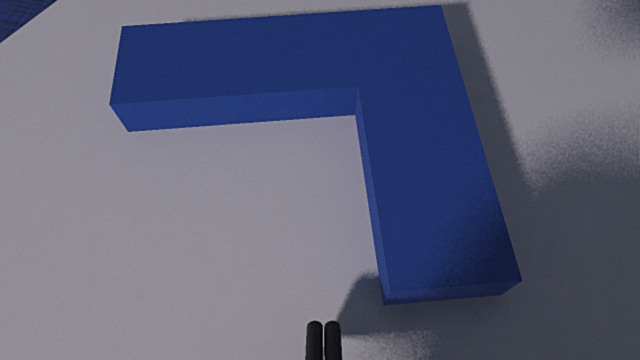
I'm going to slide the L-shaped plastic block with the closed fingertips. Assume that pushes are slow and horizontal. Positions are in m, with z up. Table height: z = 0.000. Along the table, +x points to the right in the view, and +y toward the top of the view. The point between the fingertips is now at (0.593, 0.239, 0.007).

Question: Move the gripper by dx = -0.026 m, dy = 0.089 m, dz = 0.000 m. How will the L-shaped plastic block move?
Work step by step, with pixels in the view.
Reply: The push goes from (323, 336) to (236, 28).
In the view, it goes mostly up.
The center of mass is at (333, 106).
The push's line passes left of the center of mass.
Pushing up, left of the center of mass, turns it clockwise.
Answer: It slides, and turns clockwise by about 25° (seen from above).

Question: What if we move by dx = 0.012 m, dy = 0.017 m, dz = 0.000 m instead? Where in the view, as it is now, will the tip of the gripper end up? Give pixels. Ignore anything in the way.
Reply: (375, 260)

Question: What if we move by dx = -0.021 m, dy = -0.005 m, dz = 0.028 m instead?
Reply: (182, 345)
